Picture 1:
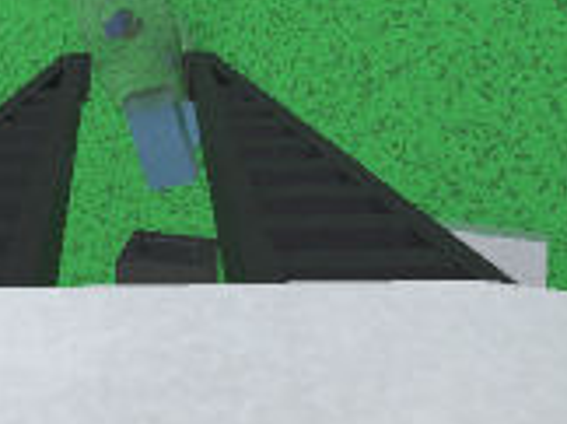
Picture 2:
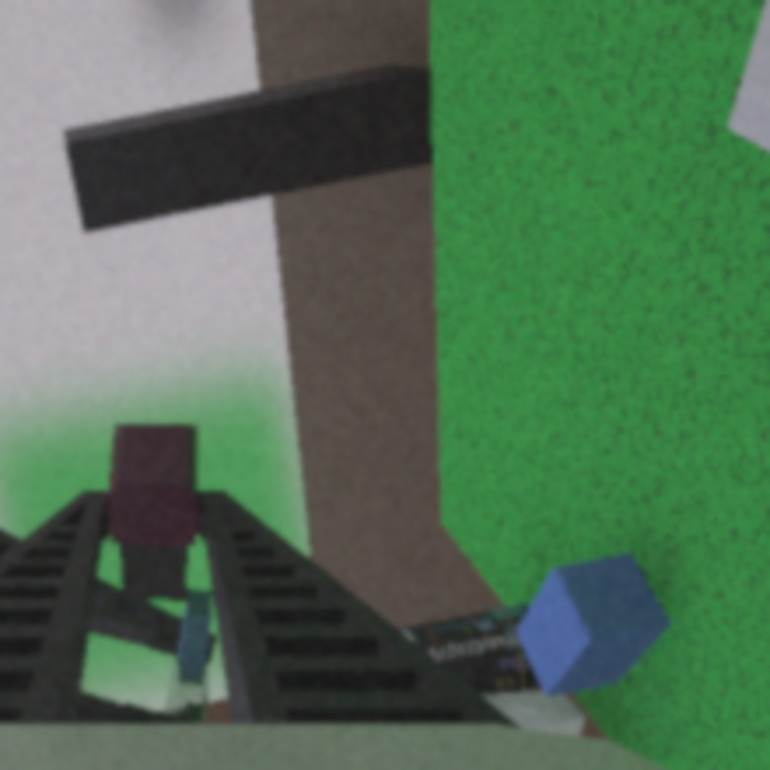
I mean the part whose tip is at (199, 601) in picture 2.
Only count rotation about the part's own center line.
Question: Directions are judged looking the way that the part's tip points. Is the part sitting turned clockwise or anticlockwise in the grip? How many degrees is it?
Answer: clockwise, 13°
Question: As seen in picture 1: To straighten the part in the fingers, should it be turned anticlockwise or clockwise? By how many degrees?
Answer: anticlockwise, 13°
